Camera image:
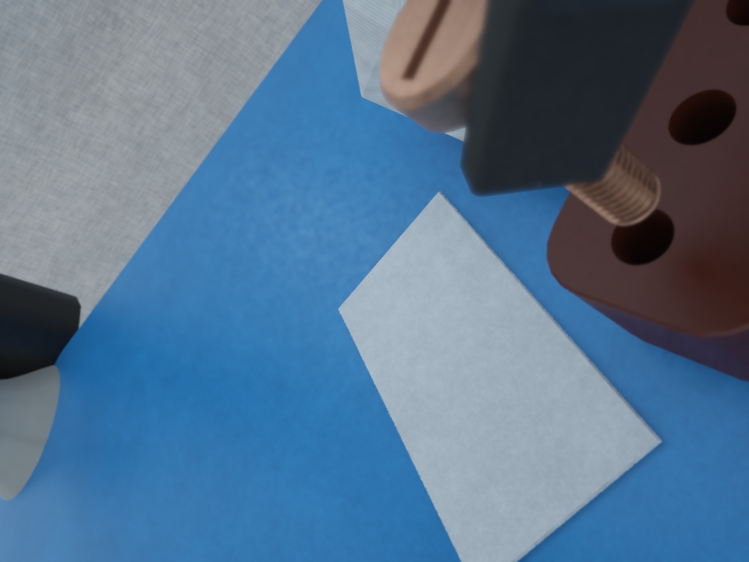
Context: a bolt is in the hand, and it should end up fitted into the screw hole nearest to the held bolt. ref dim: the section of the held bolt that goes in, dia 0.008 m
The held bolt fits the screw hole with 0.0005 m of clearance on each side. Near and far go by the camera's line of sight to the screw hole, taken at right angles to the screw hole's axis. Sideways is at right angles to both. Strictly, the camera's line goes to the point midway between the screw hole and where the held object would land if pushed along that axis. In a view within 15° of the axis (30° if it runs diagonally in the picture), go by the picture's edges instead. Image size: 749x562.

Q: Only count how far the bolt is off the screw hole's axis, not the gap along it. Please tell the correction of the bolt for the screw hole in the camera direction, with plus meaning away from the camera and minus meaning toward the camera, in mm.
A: +2.2 mm
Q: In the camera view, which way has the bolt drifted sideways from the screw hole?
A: To the right
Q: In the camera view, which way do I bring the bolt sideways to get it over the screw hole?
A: To the left
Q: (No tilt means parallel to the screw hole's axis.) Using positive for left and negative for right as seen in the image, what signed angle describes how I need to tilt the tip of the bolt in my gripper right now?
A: 3°
